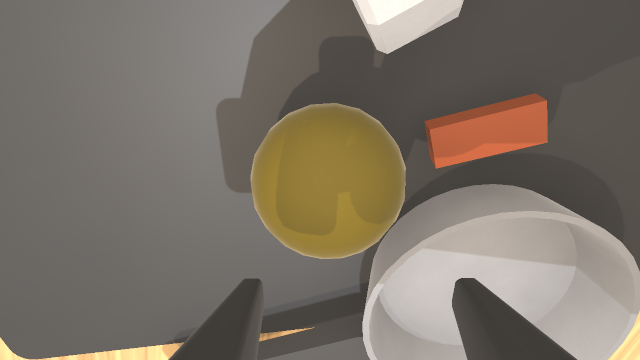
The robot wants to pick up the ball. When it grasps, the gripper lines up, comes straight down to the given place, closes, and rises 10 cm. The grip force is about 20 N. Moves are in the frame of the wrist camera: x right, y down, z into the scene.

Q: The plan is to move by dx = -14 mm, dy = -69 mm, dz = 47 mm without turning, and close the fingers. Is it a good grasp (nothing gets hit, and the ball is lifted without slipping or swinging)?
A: No.

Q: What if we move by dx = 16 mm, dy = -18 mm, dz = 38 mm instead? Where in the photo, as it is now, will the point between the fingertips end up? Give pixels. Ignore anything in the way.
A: (389, 223)

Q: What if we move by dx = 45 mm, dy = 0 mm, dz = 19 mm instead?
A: (477, 277)

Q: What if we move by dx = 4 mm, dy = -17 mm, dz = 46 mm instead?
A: (357, 221)

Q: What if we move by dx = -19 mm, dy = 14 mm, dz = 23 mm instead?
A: (301, 313)
